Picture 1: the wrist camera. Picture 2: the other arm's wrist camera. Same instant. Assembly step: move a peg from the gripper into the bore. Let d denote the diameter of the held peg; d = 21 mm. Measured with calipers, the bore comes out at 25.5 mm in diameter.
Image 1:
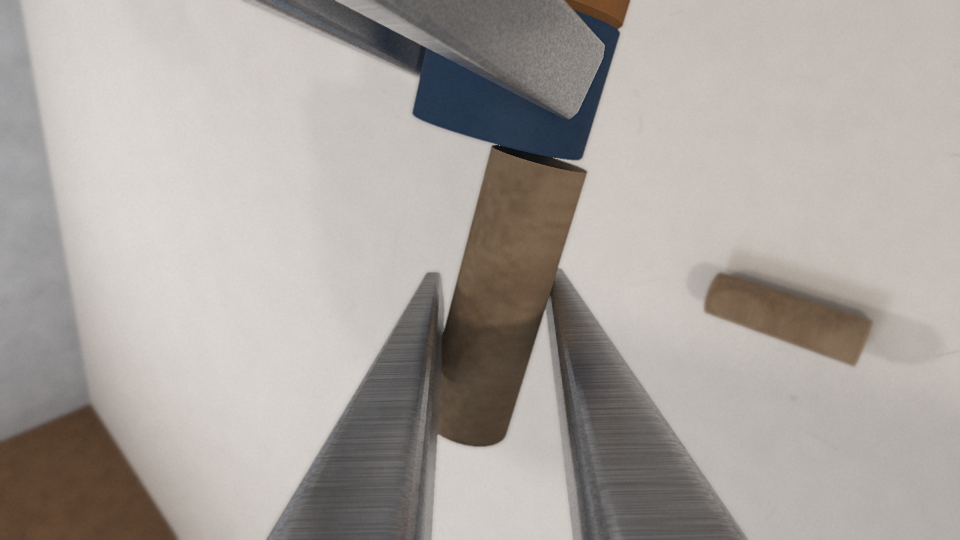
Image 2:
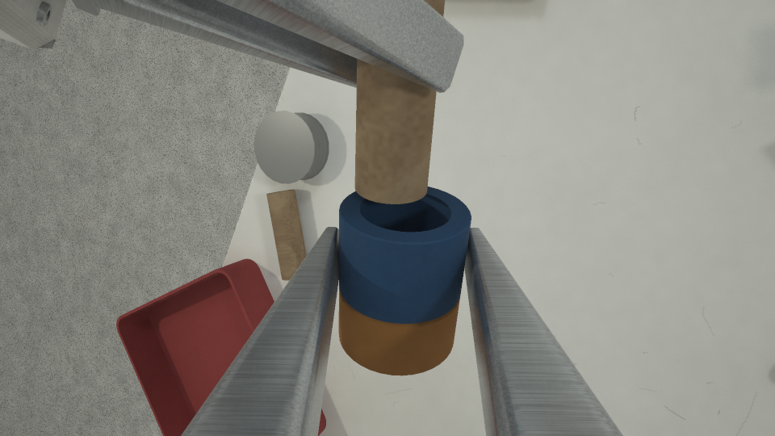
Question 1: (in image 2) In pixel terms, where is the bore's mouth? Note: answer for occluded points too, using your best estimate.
(405, 209)

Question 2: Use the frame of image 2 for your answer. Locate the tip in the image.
(391, 188)

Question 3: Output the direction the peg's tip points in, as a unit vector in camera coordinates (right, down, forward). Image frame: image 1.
[0.25, -0.92, -0.29]

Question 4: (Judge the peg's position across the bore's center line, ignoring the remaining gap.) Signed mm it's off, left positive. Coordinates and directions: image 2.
4.4 mm

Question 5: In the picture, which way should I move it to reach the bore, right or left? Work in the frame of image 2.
right

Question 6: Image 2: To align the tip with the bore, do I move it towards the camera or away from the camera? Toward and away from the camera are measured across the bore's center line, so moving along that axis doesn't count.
Towards

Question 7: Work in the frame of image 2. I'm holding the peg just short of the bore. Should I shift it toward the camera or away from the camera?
I should shift it toward the camera.

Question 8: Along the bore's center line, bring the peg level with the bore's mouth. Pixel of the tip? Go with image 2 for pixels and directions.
(390, 194)

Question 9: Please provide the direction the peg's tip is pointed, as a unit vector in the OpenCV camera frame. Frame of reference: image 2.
[-0.05, 0.88, 0.47]

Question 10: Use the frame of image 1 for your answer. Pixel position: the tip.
(539, 158)

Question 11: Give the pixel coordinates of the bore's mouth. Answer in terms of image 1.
(497, 136)

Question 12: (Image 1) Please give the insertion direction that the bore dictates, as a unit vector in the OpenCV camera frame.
[0.25, -0.92, -0.29]

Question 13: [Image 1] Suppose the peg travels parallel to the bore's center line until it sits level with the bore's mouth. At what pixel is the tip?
(542, 148)

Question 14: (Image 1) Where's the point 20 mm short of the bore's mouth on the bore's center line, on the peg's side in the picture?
(473, 227)

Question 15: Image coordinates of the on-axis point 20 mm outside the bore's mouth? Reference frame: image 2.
(410, 140)
